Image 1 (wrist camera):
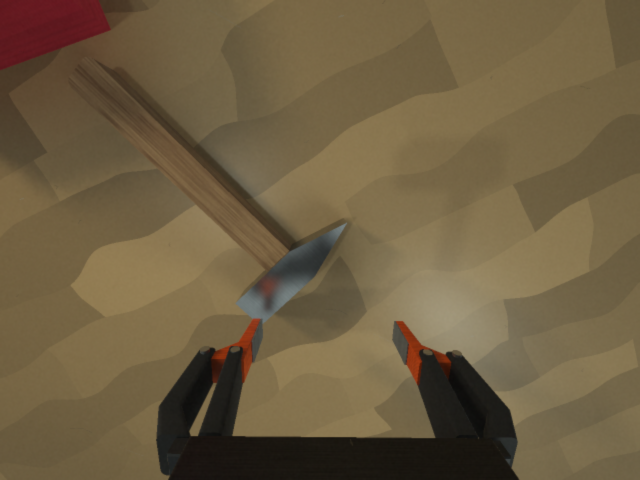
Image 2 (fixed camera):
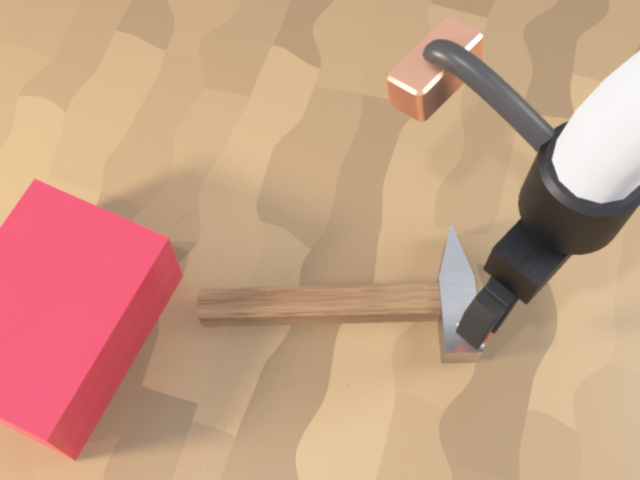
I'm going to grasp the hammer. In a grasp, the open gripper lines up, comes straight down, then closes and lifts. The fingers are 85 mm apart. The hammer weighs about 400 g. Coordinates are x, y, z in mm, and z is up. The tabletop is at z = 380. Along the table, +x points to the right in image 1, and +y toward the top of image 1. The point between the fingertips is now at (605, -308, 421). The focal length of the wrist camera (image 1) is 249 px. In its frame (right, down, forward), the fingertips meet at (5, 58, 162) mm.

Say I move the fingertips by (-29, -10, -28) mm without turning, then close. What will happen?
A finger catches its edge, and pushes it aside.
